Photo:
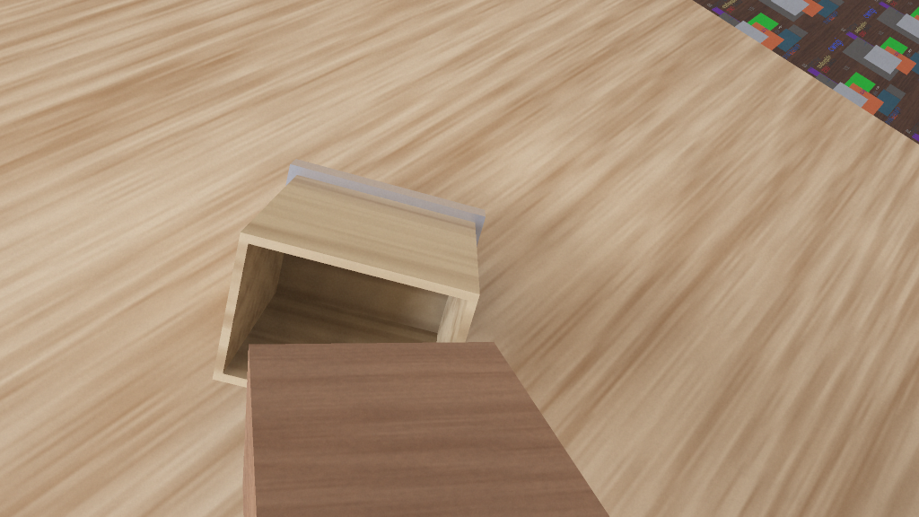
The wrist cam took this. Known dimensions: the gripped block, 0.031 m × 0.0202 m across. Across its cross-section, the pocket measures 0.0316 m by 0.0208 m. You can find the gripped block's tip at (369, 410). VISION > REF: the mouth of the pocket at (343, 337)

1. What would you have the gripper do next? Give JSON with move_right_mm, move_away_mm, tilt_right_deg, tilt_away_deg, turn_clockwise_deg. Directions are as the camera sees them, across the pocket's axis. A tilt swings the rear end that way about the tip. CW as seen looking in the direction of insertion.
{"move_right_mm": -6.2, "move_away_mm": -2.9, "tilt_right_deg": -17, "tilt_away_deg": 1, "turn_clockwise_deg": 8}
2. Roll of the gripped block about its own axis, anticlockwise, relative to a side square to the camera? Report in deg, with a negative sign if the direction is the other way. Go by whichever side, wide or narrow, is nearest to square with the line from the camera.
-19
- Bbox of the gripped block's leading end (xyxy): [242, 340, 493, 482]
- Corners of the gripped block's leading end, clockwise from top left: (248, 343), (493, 340), (471, 467), (242, 482)
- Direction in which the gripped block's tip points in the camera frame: [-0.27, -0.38, 0.88]
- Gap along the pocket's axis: 13 mm
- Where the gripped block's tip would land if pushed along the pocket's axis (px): (379, 366)
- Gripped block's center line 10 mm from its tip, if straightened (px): (359, 454)
